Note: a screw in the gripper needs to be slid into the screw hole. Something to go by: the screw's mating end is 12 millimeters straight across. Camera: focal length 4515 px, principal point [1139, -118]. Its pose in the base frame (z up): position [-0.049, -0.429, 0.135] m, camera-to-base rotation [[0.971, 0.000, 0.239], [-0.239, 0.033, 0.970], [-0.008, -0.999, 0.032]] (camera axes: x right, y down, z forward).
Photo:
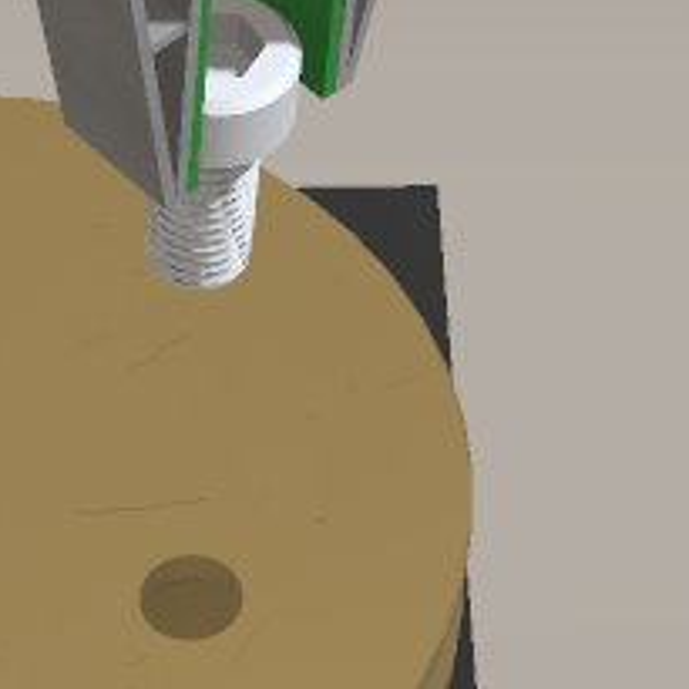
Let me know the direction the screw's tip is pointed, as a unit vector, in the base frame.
[-0.03, 0.74, -0.68]

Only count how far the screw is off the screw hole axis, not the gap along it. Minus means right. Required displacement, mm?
-1 mm

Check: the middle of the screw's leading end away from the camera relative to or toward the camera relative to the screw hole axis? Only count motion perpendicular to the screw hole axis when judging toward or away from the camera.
away

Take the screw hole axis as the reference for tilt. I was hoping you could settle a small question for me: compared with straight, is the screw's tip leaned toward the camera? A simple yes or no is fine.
Yes

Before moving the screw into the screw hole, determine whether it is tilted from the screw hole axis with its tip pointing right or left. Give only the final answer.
left

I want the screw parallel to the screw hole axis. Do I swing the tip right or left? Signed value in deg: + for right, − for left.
2

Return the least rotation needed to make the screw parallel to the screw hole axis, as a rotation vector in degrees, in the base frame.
[1, -1, -1]
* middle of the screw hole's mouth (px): [191, 597]
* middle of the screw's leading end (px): [198, 252]
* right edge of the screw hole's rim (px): [243, 598]
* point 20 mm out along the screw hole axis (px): [195, 504]
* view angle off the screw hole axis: 34 deg
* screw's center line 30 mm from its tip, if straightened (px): [205, 82]
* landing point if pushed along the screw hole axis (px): [183, 590]
